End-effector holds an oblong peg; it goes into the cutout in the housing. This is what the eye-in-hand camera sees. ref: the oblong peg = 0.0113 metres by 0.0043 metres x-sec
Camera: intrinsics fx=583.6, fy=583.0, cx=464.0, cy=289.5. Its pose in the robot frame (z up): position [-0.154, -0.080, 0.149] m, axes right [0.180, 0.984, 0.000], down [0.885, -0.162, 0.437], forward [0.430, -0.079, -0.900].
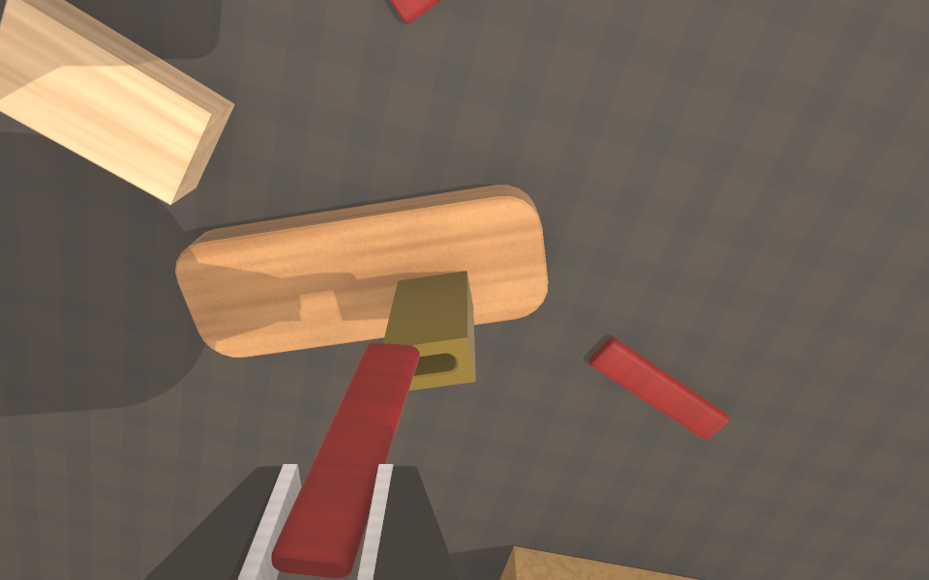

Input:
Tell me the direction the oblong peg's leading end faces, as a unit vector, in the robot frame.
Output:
[-0.05, 0.14, -0.99]

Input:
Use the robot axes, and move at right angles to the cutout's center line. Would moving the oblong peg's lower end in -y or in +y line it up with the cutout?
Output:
+y

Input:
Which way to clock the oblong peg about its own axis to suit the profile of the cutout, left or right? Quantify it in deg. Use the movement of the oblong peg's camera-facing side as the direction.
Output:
Left, 9°

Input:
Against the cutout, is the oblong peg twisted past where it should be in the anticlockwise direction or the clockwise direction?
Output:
clockwise

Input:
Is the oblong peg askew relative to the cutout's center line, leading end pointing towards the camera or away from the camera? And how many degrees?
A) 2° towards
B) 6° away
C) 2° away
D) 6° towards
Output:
D

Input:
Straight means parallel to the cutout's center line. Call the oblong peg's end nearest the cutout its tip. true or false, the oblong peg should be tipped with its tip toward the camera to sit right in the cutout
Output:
false

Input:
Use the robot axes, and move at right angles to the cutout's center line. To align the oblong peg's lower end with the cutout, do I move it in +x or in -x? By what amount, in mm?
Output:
+x, 6.2 mm

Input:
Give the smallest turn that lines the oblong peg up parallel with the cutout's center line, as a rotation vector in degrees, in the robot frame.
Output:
[-8, -3, 0]

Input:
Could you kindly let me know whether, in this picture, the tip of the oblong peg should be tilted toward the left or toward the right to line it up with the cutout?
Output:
The tip should be tilted toward the left.

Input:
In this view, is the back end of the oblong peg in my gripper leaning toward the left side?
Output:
Yes

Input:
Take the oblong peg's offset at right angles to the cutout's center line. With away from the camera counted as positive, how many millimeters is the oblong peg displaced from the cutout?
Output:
-3.8 mm

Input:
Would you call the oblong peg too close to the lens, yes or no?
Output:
Yes
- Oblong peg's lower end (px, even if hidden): x=393, y=351
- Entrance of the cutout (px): x=429, y=365
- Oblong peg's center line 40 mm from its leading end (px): x=329, y=514
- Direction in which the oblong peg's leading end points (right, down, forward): [0.12, -0.50, 0.86]
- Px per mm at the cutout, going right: 4.8
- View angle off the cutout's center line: 33°
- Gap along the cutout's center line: 2.2 mm
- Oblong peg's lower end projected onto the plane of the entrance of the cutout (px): x=394, y=345
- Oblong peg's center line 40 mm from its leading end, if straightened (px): x=361, y=500
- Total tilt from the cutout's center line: 8°
